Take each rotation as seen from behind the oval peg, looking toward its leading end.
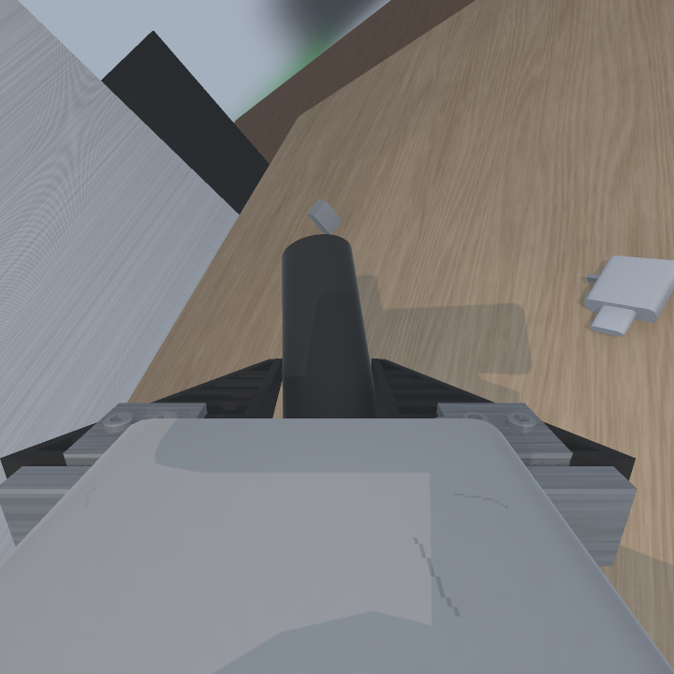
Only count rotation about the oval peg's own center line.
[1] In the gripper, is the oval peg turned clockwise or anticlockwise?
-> Anticlockwise

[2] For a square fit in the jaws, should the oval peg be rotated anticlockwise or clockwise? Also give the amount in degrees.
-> Clockwise, 13°
